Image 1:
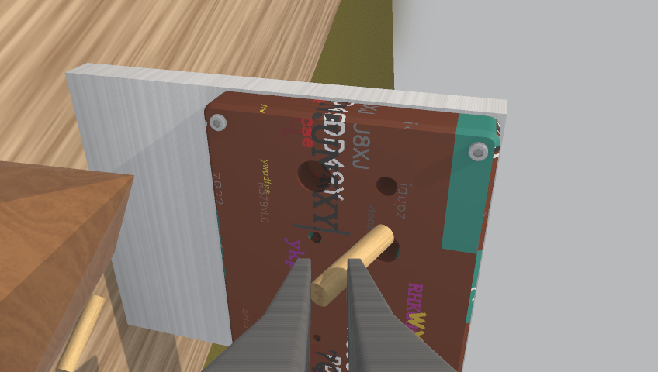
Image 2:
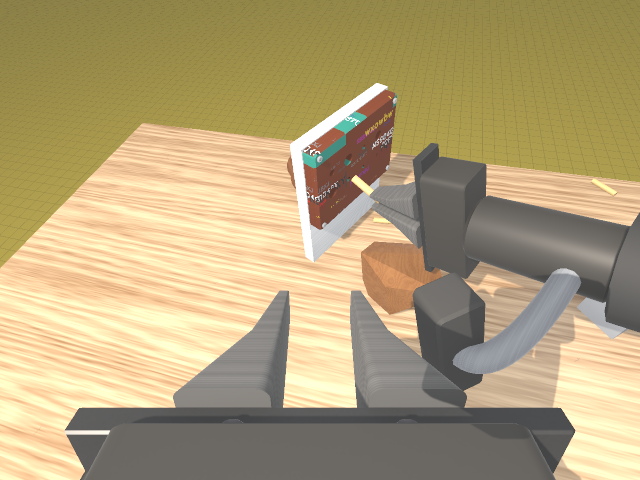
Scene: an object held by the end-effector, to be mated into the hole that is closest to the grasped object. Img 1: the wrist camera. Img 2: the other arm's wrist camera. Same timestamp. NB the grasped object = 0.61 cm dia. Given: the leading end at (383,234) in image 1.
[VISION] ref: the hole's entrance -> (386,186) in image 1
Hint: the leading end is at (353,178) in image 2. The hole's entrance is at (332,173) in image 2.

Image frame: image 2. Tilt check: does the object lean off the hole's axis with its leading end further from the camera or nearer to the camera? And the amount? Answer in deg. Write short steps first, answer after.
If it were straight, the object would be seen about 63° from end-on
It's seen about 79° from end-on
Its tail end leans 79 - 63 = 16° further from the camera, so its leading end points nearer to the camera
Answer: 16° nearer

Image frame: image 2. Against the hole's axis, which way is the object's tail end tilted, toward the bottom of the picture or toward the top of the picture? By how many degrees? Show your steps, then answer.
Leading end at (353,178)
10 mm back along its center line: (363,185)
If it were straight, that would be at (363,183)
The difference has a component of 2.8 px toward the bottom of the picture
At about 1.26 px/mm, that's 2.8 / 1.26 = 2.2 mm
Its tail end leans asin(2.2 / 10) = 13° that way, so its leading end points toward the top of the picture
Answer: 13° down
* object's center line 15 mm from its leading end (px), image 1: (352,263)
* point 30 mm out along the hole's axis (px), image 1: (364,243)
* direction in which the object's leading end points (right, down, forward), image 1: [0.59, -0.41, 0.70]
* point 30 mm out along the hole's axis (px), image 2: (360,187)
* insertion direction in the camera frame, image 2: [-0.76, -0.48, 0.45]
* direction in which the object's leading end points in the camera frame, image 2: [-0.74, -0.66, 0.15]
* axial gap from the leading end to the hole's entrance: 20.3 mm
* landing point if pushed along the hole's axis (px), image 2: (334,168)
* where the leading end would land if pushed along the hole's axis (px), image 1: (396,197)
